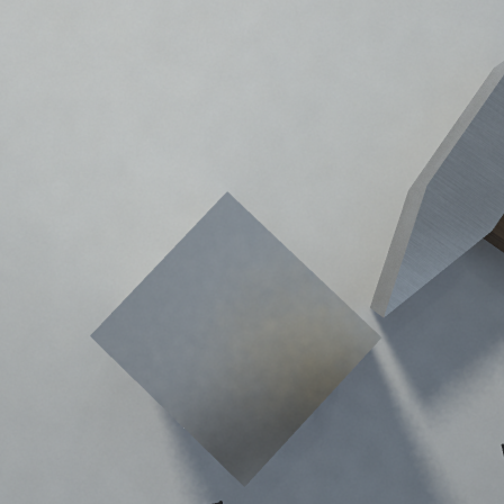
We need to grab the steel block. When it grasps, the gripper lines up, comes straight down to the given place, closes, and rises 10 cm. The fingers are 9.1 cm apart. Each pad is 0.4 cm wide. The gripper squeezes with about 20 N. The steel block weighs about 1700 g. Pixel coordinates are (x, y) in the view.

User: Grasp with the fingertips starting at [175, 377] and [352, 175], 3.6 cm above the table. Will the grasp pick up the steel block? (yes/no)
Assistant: no
